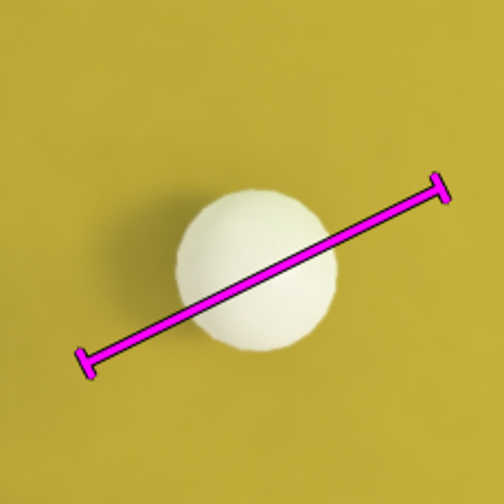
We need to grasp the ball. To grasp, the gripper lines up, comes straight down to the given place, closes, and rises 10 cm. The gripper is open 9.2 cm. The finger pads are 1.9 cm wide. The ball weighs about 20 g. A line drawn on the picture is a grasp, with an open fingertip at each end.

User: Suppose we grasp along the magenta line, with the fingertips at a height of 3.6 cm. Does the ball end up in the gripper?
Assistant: No.
